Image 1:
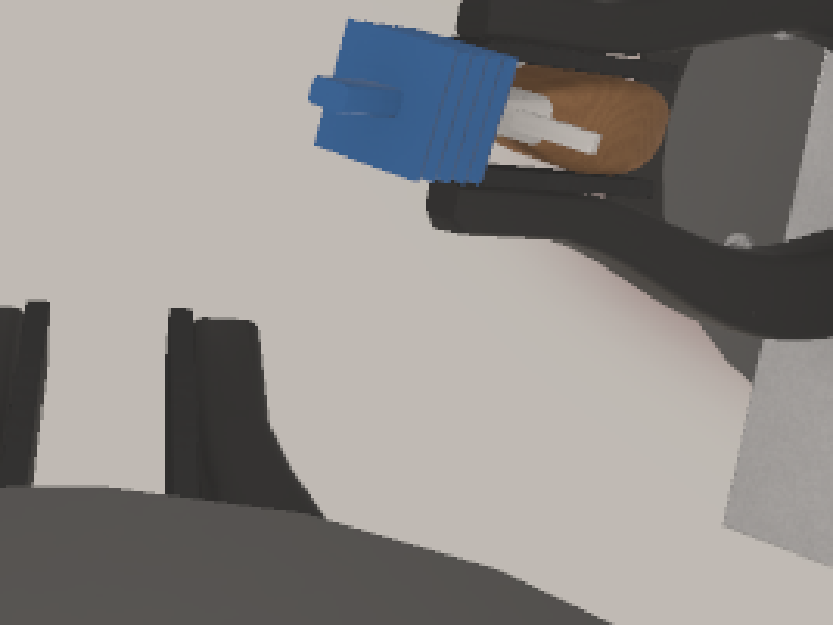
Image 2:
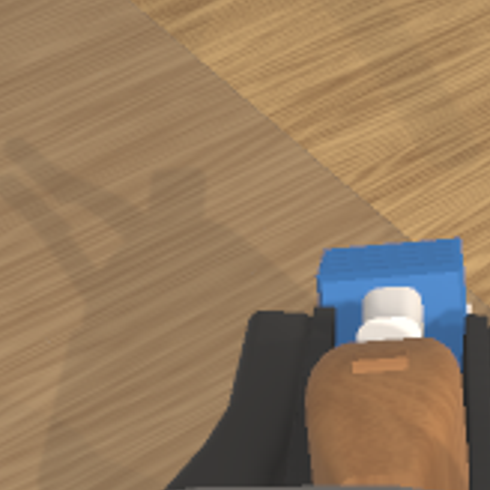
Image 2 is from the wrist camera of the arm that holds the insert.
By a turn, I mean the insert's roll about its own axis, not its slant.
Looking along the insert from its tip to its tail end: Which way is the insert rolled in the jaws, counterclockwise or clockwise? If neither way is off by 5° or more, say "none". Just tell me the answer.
clockwise
